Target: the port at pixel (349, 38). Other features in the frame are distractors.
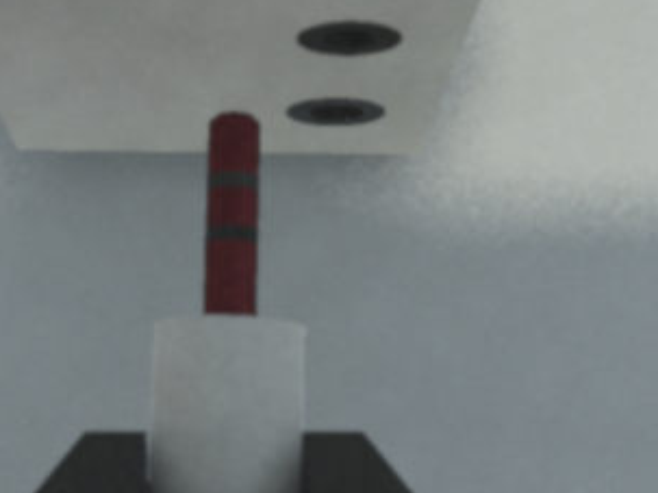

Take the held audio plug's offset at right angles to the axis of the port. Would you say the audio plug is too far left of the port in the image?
Yes
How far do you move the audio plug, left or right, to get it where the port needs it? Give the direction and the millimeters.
8 mm right
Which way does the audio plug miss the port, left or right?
left
